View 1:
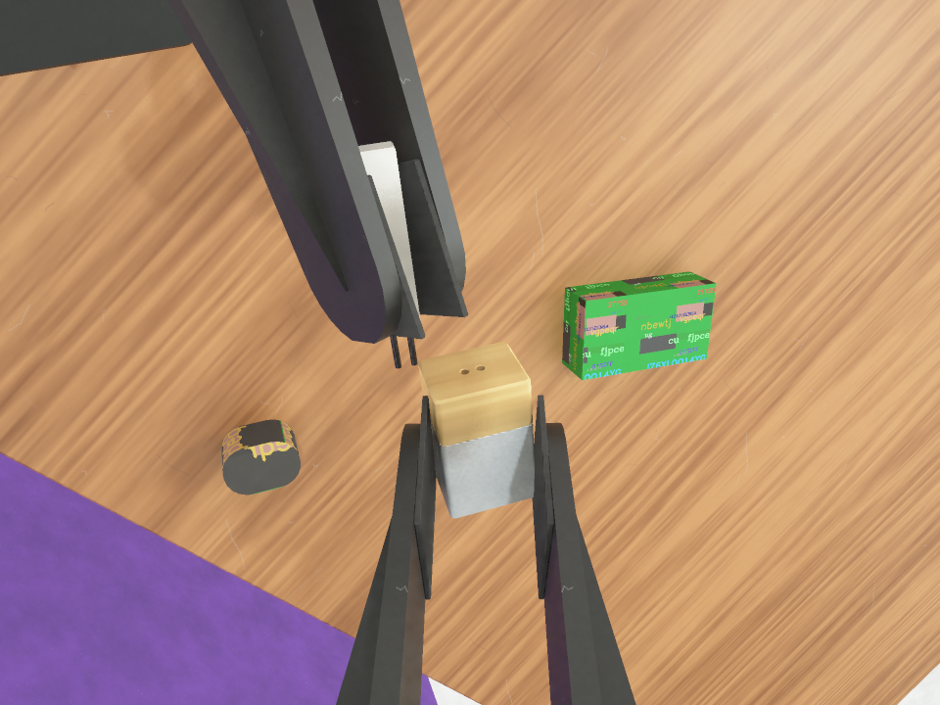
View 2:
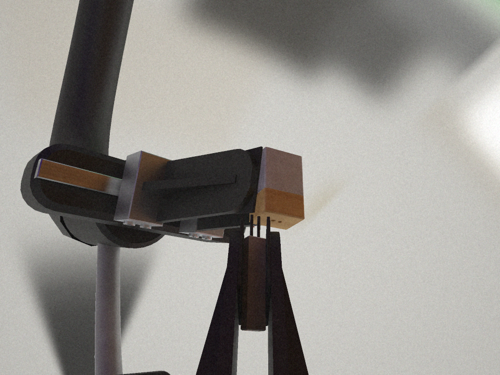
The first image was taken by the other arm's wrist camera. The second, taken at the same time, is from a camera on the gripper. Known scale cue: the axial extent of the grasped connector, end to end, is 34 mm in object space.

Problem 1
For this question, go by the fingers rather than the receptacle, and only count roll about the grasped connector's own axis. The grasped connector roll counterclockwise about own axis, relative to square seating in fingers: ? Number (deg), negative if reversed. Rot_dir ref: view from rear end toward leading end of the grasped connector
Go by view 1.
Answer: -29
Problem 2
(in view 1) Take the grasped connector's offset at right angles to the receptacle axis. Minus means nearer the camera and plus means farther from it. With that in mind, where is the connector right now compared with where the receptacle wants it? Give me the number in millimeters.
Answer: +2.0 mm
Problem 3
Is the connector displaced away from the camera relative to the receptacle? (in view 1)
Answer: Yes
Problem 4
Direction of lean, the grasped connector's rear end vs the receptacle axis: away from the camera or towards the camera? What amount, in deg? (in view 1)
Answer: 0°
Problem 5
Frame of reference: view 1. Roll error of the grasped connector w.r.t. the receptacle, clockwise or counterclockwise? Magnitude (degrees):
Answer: Clockwise, 4°
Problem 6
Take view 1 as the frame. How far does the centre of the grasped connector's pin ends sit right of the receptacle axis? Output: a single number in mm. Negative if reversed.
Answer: -10.1
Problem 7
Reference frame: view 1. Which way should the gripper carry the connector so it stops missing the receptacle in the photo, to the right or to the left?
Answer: It should carry it to the right.
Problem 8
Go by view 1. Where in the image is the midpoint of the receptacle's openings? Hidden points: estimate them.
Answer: (472, 369)
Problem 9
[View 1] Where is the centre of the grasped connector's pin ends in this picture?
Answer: (406, 365)
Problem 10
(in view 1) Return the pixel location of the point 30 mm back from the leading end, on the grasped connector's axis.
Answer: (375, 178)
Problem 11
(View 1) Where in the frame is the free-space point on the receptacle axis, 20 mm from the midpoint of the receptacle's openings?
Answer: (460, 251)
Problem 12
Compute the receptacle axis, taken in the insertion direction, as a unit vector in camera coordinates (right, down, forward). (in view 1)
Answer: [0.09, 0.84, 0.54]
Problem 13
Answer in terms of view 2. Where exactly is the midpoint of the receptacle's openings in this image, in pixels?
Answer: (276, 221)
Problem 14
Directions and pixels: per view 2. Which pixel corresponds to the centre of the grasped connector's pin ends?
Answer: (255, 215)
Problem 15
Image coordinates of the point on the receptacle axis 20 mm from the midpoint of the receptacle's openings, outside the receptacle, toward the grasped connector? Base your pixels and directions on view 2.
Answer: (277, 281)
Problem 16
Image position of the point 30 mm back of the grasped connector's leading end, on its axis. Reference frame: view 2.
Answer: (253, 315)
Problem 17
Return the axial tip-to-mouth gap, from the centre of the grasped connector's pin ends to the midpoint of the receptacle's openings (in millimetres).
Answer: 1.1 mm
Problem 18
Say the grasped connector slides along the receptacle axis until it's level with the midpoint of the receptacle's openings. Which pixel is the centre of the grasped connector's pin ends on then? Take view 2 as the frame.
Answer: (255, 212)
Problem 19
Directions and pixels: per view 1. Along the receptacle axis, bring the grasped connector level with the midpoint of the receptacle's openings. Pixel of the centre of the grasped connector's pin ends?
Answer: (407, 371)
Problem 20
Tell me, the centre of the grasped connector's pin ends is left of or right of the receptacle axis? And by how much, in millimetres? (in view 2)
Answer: Left, 6.9 mm
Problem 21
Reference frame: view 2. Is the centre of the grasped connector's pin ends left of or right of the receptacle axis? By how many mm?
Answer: Left, 6.9 mm
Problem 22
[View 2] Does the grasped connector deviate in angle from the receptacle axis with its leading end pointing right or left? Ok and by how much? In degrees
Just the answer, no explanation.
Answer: 0°
